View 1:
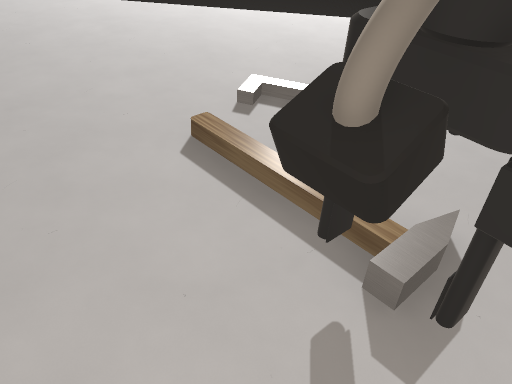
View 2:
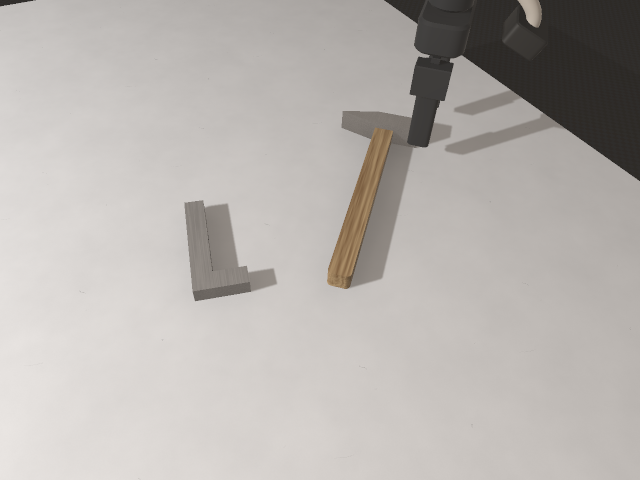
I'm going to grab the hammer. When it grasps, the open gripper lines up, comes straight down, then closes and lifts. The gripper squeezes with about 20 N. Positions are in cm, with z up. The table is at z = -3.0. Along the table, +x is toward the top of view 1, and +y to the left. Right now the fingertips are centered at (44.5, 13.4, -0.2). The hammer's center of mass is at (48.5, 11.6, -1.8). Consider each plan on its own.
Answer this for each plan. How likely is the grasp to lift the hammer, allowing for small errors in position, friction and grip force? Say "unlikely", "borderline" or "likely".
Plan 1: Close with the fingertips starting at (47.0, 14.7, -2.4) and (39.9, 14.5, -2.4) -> unlikely
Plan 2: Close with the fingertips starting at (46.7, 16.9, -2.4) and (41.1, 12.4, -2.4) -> unlikely
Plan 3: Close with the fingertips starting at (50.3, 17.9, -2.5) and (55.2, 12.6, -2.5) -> likely
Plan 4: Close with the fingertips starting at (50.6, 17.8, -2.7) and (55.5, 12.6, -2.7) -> likely
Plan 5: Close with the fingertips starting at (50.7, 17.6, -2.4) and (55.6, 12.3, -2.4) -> likely
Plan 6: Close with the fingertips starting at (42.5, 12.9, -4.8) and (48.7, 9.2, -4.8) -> unlikely
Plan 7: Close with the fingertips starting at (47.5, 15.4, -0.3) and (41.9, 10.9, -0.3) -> unlikely
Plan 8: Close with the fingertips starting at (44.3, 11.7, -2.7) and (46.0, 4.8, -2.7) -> unlikely
